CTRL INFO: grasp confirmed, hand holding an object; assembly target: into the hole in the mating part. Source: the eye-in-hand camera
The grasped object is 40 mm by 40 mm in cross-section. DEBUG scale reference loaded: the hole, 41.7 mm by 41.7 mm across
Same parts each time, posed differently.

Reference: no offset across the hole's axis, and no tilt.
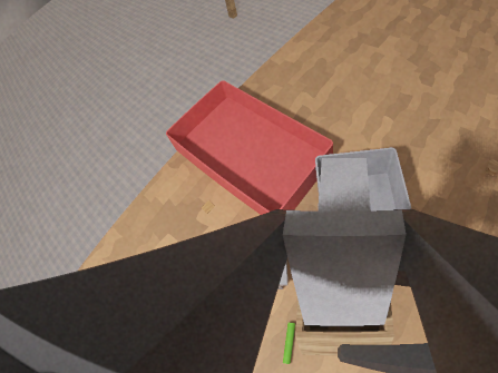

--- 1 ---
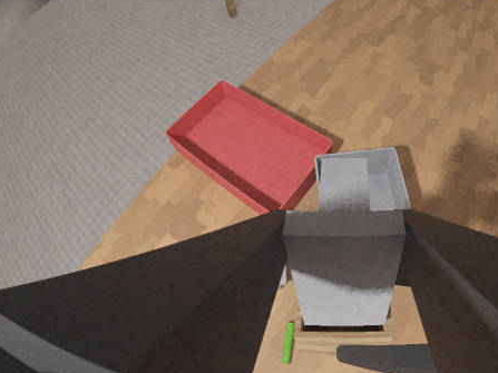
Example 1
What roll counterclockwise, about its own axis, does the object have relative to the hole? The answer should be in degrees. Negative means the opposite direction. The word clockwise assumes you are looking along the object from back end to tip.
0

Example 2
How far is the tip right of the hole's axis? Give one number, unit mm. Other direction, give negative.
+0.7

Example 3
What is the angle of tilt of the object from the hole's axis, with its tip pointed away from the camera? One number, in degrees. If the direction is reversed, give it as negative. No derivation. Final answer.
0

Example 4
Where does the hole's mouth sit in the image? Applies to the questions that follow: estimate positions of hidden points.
[343, 296]

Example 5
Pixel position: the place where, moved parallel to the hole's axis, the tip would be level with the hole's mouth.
[344, 295]

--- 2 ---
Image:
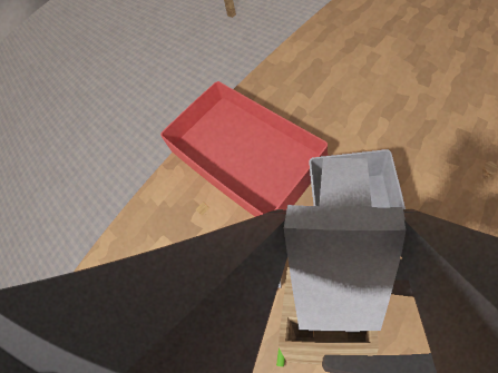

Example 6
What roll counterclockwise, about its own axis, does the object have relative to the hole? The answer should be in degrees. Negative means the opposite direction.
0

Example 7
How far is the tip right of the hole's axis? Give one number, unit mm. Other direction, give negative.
+6.1

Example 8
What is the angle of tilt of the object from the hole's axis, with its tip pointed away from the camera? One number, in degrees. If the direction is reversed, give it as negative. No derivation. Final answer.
-4

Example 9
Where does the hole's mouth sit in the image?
[329, 306]

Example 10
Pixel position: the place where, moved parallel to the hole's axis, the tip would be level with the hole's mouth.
[340, 302]

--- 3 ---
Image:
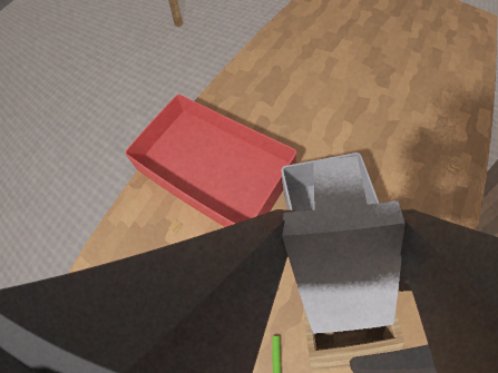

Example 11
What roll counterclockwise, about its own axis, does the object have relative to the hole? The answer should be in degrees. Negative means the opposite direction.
-4

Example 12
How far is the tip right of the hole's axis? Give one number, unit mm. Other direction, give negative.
-0.6

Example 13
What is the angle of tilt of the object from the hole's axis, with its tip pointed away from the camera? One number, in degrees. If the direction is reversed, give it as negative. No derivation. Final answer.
-2

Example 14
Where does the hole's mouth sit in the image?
[349, 310]

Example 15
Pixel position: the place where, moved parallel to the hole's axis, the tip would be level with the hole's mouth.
[348, 306]

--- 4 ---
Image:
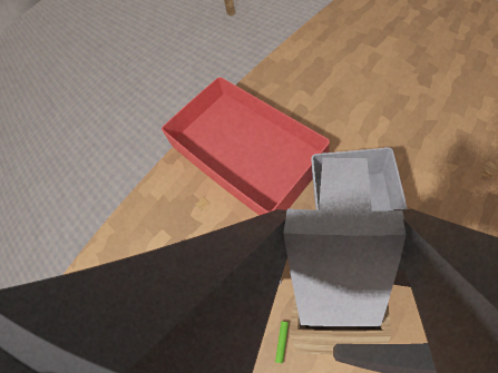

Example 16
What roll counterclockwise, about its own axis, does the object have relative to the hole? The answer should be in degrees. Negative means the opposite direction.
0

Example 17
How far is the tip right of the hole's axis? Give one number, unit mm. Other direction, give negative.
0.0

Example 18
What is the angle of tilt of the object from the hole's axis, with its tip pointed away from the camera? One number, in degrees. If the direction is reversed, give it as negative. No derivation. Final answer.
0

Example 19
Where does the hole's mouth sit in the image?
[341, 294]

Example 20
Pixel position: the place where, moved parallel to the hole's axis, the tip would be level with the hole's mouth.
[340, 294]

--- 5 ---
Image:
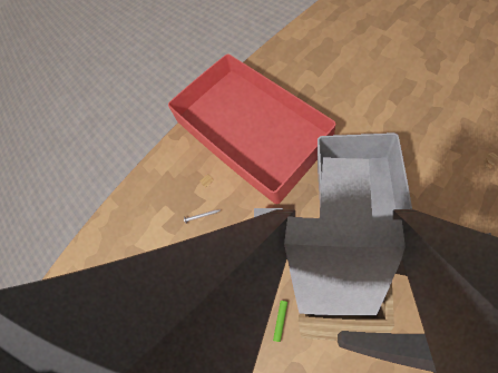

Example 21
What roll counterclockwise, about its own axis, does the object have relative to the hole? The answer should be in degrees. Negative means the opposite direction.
+2

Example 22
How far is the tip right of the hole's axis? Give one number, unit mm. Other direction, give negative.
-5.4

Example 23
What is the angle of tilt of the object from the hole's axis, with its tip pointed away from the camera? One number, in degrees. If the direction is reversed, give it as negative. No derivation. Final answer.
+3

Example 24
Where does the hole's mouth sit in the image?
[347, 283]

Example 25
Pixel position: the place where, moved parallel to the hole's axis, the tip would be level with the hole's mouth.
[337, 284]

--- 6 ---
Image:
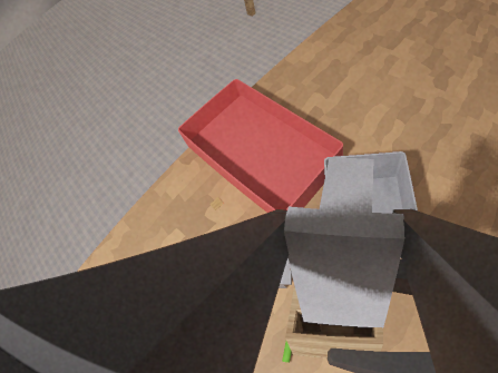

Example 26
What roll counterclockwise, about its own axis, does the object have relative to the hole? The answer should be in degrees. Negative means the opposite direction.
-2

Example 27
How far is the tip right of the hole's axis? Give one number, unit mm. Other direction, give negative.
+5.2

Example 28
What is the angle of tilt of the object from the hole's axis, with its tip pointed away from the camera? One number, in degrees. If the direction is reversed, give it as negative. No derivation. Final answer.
0

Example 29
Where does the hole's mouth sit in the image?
[337, 301]

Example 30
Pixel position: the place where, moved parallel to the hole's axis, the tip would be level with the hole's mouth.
[346, 298]

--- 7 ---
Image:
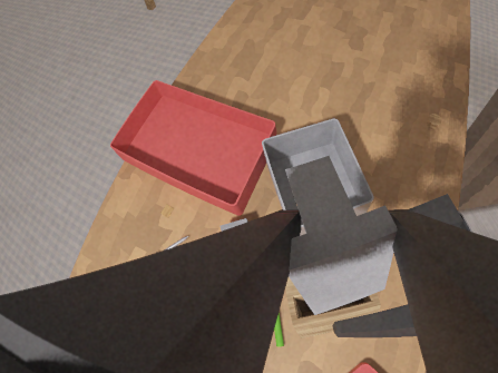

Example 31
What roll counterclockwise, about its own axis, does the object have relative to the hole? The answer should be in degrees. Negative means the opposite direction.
+6

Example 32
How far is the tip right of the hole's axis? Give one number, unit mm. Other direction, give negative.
+6.4

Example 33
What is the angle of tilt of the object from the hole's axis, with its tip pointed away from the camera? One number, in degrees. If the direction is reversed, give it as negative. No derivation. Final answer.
+7

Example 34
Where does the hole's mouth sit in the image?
[326, 277]

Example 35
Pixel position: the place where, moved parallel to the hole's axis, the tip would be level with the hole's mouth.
[338, 279]
